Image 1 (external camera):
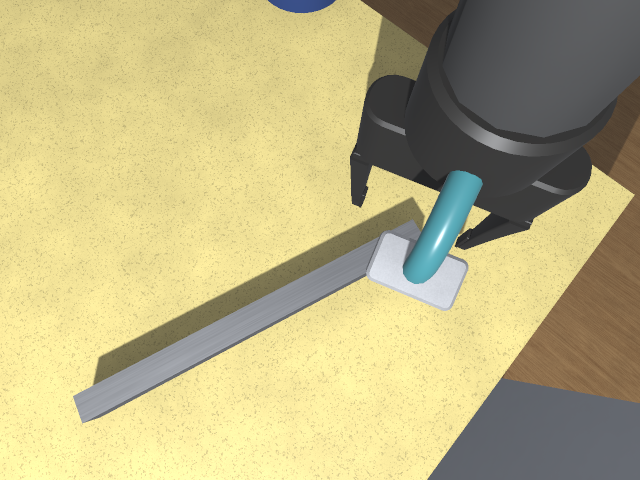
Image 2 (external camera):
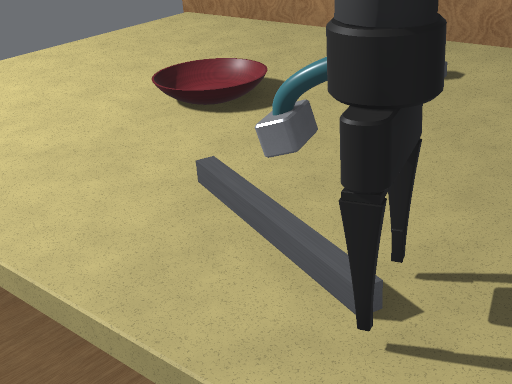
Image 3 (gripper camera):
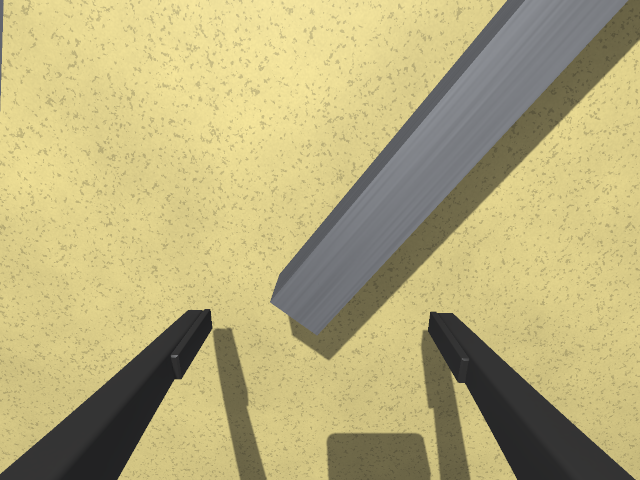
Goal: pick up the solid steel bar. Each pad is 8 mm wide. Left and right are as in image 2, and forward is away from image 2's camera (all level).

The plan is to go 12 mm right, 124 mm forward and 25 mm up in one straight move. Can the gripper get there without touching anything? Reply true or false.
false
